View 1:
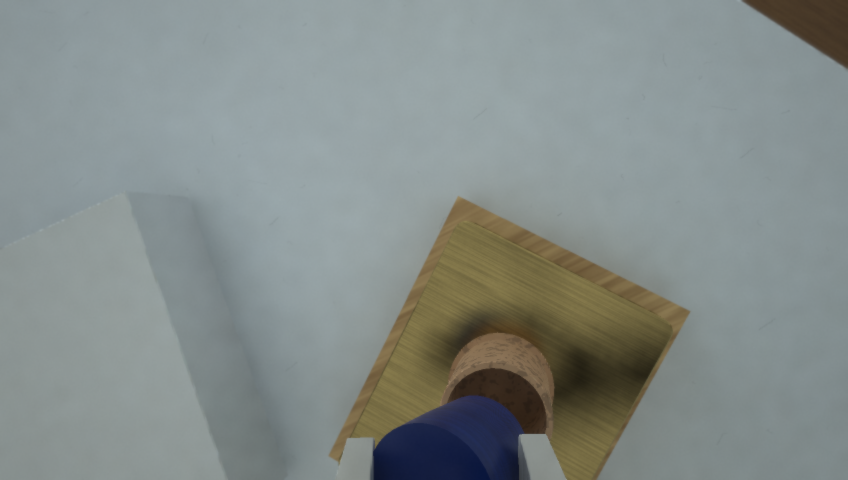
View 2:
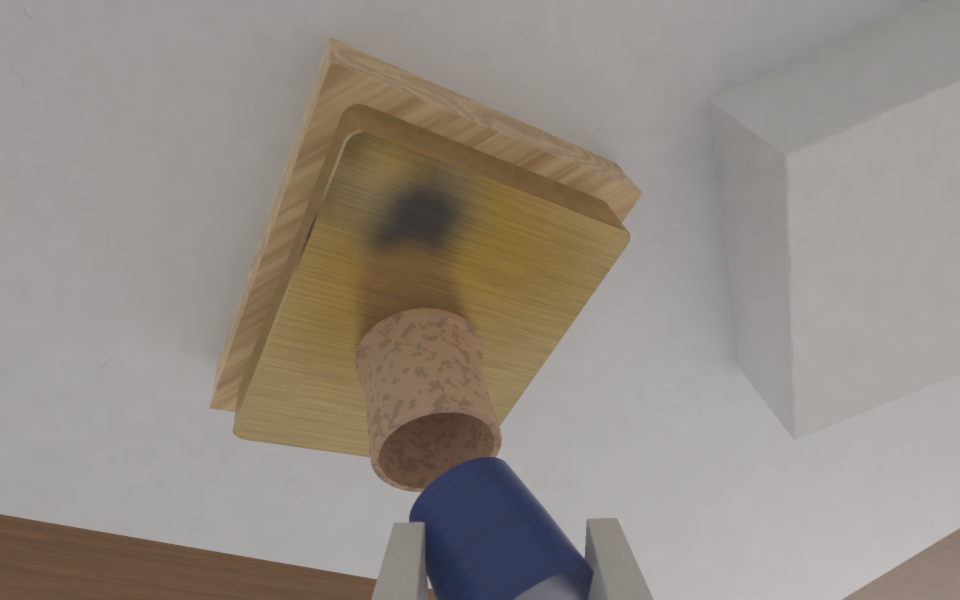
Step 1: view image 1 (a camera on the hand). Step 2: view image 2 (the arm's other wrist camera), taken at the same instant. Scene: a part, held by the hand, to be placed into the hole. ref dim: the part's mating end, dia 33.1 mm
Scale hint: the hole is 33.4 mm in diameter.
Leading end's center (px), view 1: (479,445)
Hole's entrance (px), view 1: (495,418)
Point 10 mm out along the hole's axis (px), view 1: (493,428)
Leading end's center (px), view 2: (461,498)
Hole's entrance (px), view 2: (437,452)
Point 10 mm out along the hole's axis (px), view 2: (443,481)
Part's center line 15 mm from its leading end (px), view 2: (489,546)
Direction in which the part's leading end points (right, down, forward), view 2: [-0.47, -0.56, 0.69]
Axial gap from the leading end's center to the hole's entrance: 17.7 mm
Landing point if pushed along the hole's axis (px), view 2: (450,444)
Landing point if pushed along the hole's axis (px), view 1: (484,424)
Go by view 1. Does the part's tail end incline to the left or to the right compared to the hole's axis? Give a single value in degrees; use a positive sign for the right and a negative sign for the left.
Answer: -16
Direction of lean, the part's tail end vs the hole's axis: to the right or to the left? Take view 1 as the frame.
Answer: Left
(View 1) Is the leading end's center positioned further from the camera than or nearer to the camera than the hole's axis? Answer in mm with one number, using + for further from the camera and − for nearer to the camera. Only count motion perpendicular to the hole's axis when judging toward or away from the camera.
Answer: 3.0
